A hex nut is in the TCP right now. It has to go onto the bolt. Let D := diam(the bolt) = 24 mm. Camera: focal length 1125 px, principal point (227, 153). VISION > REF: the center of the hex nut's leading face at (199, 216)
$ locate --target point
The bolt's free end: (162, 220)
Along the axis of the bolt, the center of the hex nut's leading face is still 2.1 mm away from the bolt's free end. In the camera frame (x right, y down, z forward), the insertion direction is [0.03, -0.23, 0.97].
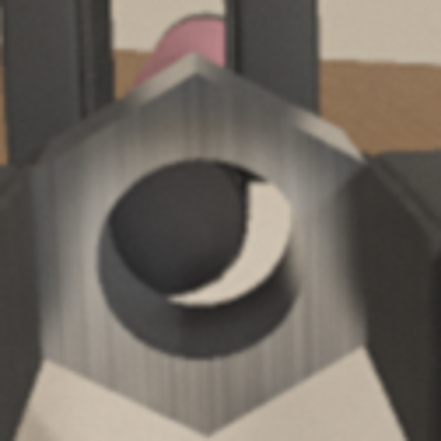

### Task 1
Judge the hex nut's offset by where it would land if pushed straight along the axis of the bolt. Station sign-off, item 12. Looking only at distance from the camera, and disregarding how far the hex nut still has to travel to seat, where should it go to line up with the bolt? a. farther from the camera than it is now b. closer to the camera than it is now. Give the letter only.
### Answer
a

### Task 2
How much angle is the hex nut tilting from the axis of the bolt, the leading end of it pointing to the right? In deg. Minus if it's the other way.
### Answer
-3

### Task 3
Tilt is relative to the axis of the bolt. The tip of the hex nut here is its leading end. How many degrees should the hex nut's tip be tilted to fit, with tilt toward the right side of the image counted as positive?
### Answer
3°

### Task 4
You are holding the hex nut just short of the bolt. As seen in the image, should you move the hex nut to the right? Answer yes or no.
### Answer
No

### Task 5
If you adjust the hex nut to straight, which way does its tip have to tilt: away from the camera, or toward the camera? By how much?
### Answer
Toward the camera, 2 degrees

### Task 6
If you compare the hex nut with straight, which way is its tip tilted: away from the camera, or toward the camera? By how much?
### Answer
Away from the camera, 2 degrees
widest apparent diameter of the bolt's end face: 159 px
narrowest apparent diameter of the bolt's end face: 151 px
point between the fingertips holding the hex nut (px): (201, 252)
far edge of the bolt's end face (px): (146, 293)
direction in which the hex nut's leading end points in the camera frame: [-0.03, -0.20, 0.98]
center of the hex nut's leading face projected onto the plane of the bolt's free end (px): (200, 211)
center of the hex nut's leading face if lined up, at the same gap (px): (161, 225)
